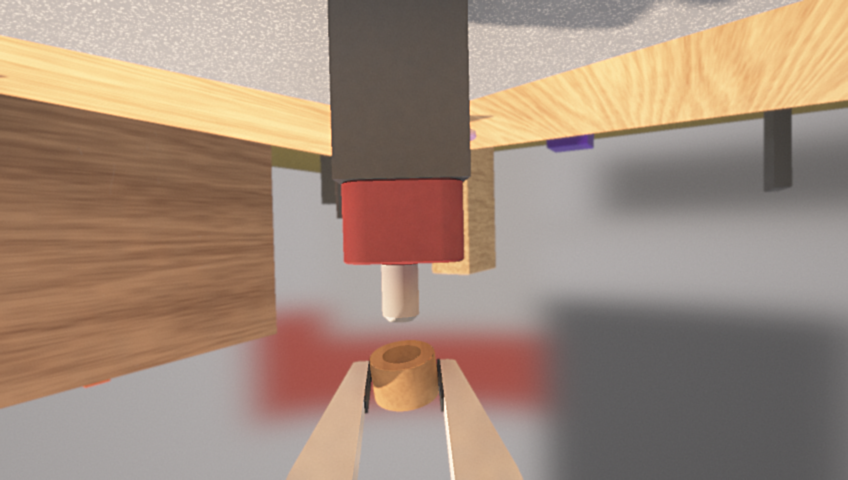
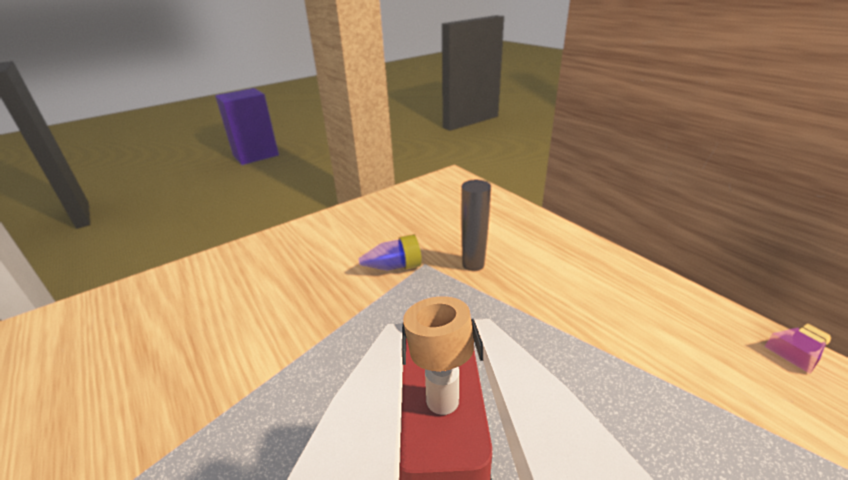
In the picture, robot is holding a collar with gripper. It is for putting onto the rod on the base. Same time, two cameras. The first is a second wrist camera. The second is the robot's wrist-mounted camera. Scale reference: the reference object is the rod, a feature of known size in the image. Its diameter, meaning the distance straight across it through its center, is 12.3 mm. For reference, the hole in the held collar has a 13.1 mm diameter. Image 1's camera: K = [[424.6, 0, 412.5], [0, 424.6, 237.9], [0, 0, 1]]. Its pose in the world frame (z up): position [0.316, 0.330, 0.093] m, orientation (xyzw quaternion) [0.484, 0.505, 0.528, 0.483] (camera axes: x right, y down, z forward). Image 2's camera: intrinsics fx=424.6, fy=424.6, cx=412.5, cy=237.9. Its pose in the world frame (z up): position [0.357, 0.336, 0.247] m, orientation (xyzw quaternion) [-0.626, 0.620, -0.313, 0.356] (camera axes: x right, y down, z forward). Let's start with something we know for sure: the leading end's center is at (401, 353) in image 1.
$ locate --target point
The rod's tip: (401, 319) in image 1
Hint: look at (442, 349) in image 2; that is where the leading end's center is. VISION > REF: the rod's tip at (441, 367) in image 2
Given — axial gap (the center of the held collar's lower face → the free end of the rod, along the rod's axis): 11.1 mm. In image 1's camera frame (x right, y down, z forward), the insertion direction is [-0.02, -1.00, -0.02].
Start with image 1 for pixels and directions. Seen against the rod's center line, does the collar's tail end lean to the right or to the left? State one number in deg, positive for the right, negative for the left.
6

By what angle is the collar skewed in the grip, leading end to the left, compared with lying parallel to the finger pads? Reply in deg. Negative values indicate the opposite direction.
6

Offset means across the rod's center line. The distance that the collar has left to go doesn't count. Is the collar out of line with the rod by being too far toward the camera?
Yes

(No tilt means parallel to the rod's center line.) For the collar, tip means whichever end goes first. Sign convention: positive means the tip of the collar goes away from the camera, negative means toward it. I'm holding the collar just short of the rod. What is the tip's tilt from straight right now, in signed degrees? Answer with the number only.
-9

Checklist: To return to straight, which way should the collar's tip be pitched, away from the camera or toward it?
The tip should be pitched 9° away from the camera.

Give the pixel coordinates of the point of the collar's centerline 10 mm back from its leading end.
(405, 381)

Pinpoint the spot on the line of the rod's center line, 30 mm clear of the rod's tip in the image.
(403, 407)

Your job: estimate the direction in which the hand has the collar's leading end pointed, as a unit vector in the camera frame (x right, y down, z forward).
[-0.13, -0.98, -0.18]

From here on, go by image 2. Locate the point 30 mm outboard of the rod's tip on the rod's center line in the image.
(440, 304)

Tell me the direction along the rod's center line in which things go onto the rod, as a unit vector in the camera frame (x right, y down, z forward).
[0.05, 0.83, 0.55]

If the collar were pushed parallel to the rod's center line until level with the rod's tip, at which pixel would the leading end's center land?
(442, 370)

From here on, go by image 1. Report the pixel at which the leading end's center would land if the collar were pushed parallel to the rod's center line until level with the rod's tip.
(401, 320)

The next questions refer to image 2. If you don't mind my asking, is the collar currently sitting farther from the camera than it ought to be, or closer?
closer
